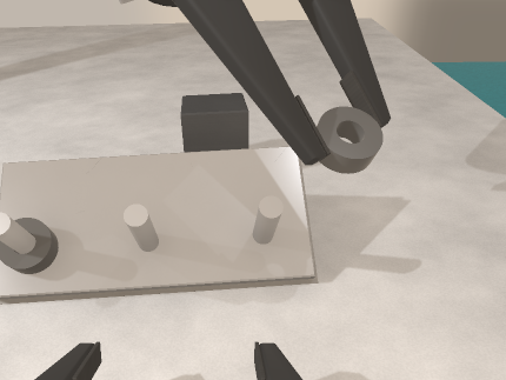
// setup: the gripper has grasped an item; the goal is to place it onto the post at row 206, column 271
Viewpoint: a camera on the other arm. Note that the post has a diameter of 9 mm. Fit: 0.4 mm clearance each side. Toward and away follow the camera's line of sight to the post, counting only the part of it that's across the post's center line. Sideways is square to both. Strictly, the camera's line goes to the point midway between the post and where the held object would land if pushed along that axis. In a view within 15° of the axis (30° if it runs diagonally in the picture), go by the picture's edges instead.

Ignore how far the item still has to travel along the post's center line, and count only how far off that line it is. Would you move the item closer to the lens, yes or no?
Yes
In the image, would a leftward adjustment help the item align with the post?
Yes
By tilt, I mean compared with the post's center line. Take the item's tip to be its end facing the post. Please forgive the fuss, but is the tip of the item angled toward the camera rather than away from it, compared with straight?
Yes
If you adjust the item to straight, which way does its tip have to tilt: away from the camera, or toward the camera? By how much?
Away from the camera, 9 degrees
